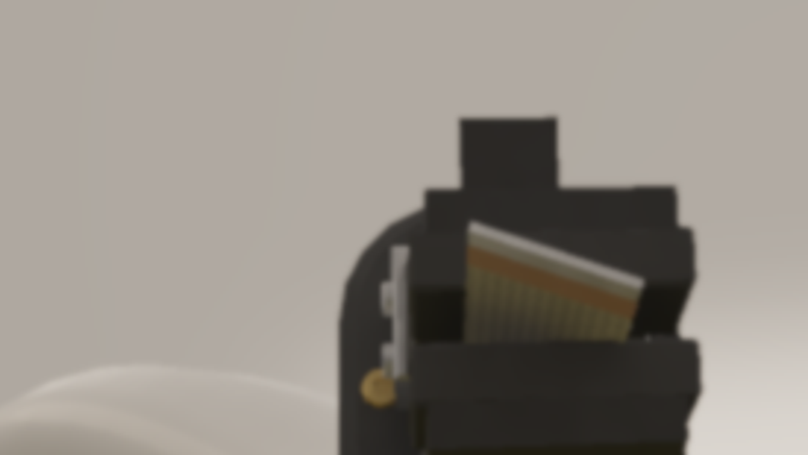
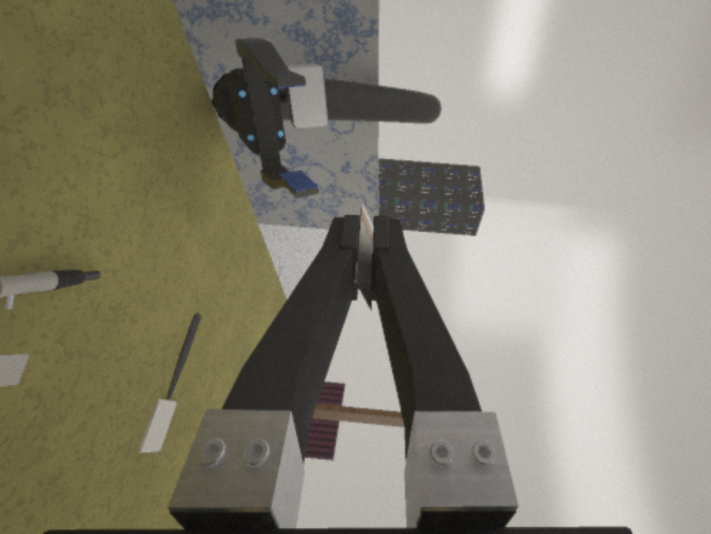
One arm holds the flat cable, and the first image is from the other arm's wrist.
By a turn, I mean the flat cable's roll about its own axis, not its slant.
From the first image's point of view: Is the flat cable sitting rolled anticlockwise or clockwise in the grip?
clockwise

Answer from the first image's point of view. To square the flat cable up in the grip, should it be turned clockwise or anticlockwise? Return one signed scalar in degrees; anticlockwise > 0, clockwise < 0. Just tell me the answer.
21

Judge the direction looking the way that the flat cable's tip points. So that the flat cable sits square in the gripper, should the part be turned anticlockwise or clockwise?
clockwise

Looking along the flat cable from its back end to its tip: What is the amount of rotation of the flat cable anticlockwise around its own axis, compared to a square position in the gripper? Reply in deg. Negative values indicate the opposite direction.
21
